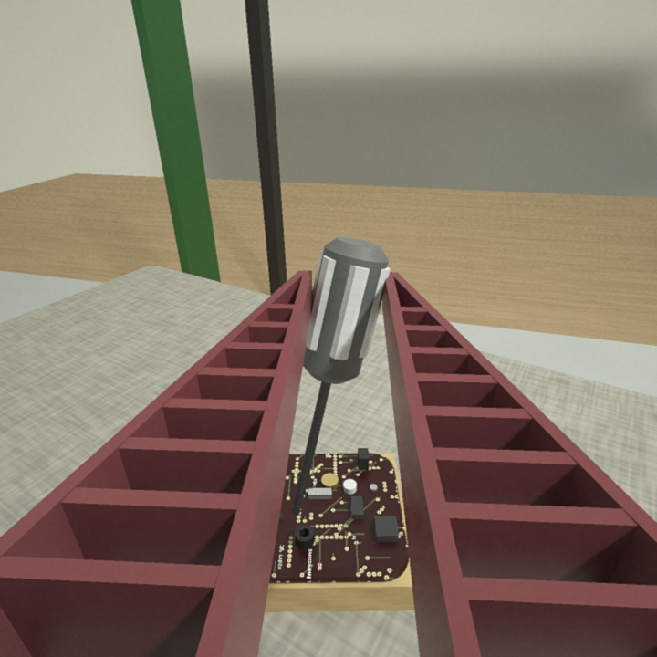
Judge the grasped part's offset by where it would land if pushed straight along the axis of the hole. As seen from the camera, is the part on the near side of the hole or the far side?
far
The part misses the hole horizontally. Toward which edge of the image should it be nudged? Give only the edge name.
right
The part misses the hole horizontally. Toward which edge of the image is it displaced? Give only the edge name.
left
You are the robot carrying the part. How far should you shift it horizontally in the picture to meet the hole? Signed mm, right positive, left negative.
+2.5 mm
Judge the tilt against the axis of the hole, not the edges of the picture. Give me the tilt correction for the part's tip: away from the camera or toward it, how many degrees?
Away from the camera, 7°
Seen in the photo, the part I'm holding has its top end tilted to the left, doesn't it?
No
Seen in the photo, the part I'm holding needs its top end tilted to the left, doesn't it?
Yes
